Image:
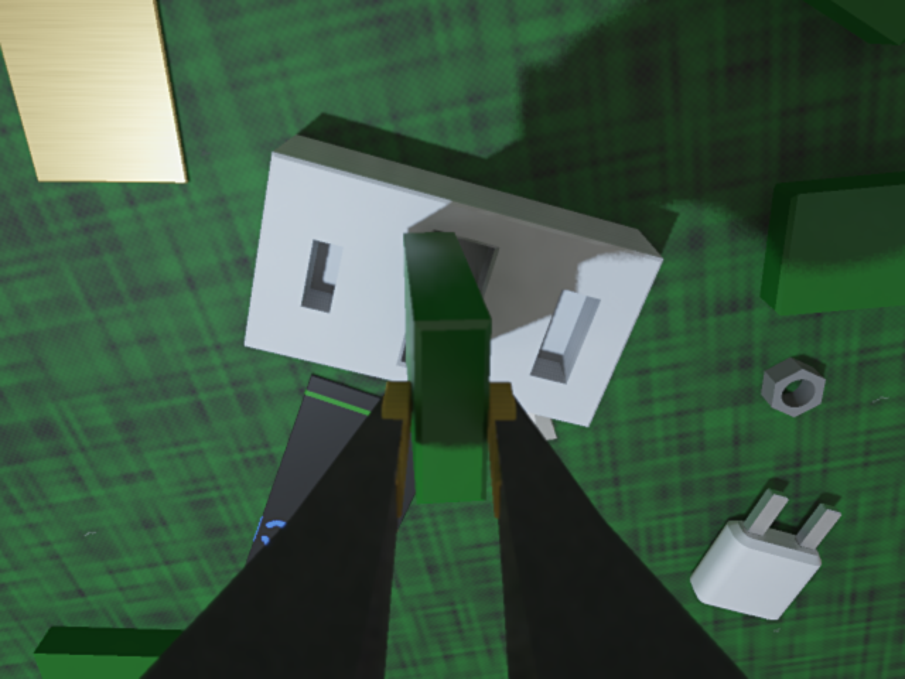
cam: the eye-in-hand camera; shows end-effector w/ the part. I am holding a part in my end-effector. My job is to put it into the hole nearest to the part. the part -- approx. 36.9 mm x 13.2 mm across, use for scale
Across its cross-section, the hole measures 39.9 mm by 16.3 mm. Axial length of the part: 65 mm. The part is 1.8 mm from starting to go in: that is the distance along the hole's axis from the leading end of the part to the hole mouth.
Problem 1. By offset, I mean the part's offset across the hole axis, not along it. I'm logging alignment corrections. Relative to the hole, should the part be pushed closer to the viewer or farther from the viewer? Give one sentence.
It should be pushed farther from the viewer.
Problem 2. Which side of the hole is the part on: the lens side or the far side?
the lens side
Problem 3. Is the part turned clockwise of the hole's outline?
No.
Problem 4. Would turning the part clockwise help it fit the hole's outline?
Yes.
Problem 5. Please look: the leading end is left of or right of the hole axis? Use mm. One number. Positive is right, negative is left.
-5
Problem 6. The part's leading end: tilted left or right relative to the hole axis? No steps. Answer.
left
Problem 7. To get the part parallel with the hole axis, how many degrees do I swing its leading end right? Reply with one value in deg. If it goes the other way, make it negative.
+5
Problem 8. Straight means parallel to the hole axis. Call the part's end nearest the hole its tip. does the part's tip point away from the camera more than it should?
yes
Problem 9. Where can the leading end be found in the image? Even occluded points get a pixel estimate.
[429, 298]
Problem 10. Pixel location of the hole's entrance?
[445, 308]
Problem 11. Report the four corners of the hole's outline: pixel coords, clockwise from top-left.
[435, 233], [495, 249], [454, 376], [400, 363]
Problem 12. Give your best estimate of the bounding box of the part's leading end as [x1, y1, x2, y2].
[407, 235, 449, 357]
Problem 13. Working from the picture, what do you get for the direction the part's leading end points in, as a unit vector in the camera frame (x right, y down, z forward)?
[-0.10, -0.39, 0.92]
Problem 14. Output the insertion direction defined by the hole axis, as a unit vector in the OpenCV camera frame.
[0.00, -0.45, 0.89]
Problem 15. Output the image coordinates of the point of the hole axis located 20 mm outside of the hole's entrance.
[444, 341]
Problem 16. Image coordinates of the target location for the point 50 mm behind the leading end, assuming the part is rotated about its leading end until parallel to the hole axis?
[420, 396]
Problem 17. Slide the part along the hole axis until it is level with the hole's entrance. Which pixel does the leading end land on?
[429, 295]
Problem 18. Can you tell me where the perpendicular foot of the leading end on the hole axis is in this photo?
[445, 311]
